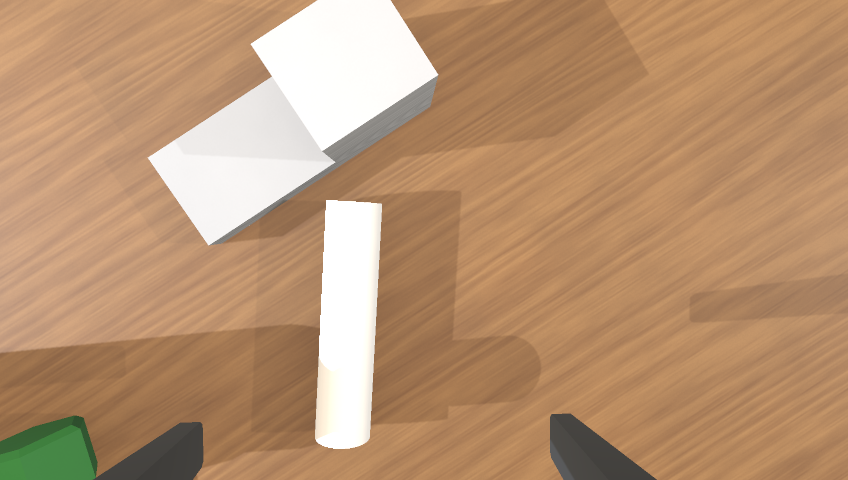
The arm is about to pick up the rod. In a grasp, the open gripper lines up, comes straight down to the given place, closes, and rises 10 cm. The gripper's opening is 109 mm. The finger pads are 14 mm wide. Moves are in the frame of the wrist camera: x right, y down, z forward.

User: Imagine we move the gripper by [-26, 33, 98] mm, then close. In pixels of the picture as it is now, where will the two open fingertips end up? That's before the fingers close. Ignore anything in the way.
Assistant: [237, 428] and [451, 423]

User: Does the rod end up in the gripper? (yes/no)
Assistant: yes

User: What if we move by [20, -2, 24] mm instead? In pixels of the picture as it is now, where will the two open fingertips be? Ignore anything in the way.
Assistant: [288, 409] and [587, 402]

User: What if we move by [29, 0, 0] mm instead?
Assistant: [295, 442] and [639, 433]

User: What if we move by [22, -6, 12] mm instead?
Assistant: [284, 410] and [604, 403]

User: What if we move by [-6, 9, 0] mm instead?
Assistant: [182, 470] and [530, 461]
